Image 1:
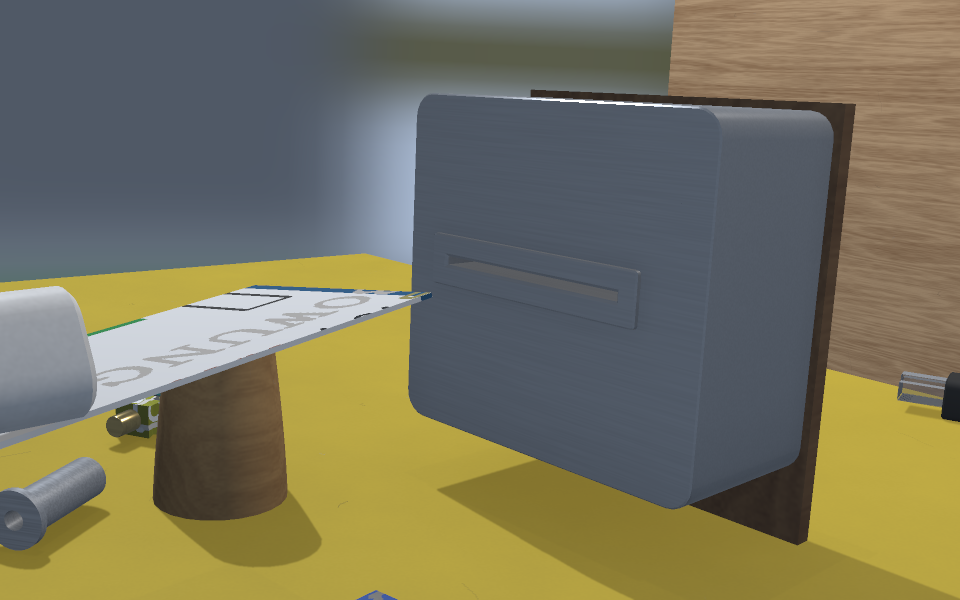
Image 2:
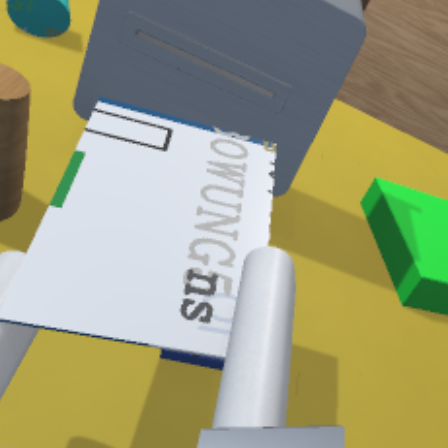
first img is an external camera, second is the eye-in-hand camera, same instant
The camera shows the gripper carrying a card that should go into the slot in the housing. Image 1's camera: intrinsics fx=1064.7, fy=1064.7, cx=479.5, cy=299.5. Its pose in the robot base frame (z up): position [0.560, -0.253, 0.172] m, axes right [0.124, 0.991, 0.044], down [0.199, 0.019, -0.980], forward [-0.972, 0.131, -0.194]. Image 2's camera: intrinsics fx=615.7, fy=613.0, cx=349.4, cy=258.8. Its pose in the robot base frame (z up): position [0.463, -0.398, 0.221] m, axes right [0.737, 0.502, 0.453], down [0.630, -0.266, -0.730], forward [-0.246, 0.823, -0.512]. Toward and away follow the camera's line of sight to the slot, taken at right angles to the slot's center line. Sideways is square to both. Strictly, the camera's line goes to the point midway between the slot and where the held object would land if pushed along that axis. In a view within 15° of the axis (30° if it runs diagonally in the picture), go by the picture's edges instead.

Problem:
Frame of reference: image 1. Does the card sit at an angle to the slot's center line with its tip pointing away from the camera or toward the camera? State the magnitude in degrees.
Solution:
away, 3°
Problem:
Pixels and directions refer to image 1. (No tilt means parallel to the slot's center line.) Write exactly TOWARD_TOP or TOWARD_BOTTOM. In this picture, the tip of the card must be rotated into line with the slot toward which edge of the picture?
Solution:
TOWARD_BOTTOM
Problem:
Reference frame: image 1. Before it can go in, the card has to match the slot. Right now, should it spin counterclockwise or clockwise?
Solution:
clockwise
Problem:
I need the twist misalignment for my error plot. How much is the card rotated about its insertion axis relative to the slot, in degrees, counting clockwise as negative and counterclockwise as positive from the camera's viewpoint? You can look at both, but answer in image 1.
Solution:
7°
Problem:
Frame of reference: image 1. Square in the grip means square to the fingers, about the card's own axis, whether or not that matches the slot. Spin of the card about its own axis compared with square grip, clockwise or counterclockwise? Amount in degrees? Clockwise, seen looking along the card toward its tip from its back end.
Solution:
clockwise, 20°
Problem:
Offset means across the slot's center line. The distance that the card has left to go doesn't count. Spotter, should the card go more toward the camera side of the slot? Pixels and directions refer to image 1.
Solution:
No
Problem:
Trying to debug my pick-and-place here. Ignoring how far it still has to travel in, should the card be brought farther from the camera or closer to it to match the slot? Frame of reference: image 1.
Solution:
Farther
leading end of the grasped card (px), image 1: [336, 290]
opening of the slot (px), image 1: [524, 277]
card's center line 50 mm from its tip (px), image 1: [104, 363]
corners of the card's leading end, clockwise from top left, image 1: [259, 285], [426, 291], [427, 296], [260, 289]
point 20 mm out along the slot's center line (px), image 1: [461, 285]
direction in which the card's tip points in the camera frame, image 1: [0.67, -0.25, 0.70]
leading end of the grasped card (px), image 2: [191, 122]
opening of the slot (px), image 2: [207, 65]
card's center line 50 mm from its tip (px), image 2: [164, 229]
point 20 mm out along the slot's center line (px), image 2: [198, 84]
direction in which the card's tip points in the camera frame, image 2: [-0.04, -0.71, 0.71]
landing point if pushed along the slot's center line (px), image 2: [217, 62]
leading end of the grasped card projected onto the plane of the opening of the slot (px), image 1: [534, 267]
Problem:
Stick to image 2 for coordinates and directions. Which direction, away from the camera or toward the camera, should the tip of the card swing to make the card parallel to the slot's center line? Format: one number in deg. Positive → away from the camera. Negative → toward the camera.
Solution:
7
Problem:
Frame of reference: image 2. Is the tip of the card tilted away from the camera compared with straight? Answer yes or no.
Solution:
no
